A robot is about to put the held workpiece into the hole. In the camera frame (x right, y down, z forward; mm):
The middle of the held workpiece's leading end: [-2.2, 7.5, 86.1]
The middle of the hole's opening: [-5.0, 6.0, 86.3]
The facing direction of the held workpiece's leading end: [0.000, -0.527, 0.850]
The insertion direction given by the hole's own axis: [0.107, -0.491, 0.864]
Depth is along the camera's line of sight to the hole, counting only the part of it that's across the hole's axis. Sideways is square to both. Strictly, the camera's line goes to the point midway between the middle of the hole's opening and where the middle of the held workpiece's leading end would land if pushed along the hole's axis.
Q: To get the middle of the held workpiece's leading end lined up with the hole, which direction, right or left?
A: Left

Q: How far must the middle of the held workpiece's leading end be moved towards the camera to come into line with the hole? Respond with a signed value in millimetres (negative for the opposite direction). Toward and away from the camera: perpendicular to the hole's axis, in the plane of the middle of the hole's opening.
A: 0.5

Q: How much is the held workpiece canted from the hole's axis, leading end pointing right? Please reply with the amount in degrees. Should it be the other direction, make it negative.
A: -6

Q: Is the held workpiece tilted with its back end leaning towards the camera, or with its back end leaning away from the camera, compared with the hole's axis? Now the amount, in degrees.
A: Away, 1°
